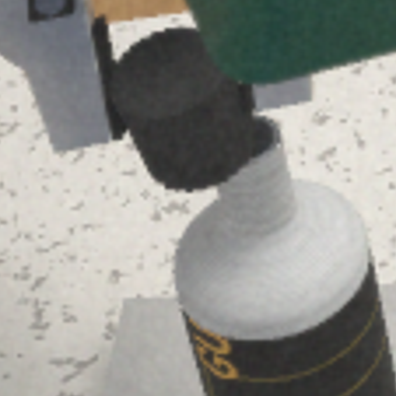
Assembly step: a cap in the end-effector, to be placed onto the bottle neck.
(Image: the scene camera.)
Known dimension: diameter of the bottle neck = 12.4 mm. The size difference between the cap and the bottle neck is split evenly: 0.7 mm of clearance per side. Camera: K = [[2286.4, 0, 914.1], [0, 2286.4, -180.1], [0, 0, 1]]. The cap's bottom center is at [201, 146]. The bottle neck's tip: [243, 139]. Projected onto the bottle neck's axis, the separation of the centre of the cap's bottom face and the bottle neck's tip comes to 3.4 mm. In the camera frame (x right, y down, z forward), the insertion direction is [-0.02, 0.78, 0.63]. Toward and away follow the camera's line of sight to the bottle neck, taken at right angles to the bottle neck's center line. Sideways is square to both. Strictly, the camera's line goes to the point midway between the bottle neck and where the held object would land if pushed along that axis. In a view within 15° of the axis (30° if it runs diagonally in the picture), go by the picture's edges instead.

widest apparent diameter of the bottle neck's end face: 76 px
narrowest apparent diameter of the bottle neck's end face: 51 px
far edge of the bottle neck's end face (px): [237, 114]
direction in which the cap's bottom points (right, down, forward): [0.05, 0.70, 0.72]
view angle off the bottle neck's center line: 45°
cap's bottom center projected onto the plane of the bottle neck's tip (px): [205, 159]

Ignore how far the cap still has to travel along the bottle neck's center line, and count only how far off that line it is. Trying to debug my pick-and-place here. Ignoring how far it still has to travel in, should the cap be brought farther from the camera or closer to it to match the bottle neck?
Farther

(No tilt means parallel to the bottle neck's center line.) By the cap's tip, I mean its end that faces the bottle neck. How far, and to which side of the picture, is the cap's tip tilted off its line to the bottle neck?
6° to the right

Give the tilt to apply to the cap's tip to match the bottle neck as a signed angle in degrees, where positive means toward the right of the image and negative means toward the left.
-6°
